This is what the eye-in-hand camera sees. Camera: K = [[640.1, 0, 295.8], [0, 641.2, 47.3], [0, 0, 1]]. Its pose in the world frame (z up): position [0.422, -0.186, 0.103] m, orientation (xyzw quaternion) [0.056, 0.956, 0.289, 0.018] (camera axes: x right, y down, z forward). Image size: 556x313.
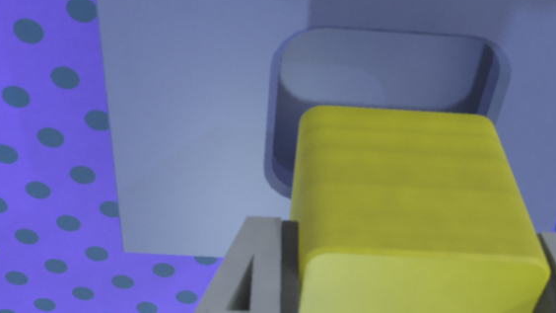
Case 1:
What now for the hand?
It's lined up and straight, so push it straight in.

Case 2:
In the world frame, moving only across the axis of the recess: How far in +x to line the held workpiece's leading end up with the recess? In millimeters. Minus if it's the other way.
-1

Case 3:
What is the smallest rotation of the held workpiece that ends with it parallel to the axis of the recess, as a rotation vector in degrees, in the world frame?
[0, 0, 0]

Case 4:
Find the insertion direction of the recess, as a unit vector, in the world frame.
[0.00, 0.00, -1.00]

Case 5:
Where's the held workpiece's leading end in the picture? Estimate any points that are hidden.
(385, 179)

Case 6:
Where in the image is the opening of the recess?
(380, 126)

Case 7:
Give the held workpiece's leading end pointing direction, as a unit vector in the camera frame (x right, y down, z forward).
[0.00, -0.55, 0.83]

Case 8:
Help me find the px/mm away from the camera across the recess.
4.4

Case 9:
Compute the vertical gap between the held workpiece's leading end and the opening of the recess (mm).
12

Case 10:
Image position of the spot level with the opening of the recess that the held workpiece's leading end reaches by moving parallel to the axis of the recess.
(377, 129)

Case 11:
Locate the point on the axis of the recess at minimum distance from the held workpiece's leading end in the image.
(388, 176)

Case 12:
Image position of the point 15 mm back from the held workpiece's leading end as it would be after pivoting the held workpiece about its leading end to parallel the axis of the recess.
(397, 258)

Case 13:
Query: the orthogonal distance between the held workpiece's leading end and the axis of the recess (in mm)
1

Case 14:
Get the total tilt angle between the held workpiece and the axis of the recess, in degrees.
0.1
